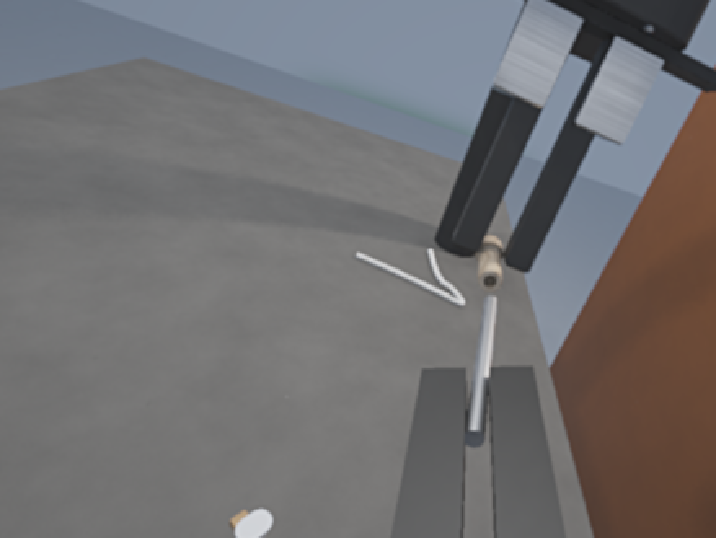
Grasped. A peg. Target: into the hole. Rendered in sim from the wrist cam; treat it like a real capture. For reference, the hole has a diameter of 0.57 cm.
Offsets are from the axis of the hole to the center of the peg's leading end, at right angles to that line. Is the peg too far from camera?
Yes
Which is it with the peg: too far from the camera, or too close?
Too far from the camera, 3.5 mm.
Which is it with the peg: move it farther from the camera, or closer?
Move it closer to the camera, 3.5 mm.
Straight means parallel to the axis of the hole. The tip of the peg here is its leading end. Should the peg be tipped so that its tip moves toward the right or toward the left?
Its tip should move toward the left.
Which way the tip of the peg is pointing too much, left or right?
It points too much to the right.
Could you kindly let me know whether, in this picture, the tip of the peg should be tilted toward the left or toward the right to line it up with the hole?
The tip should be tilted toward the left.
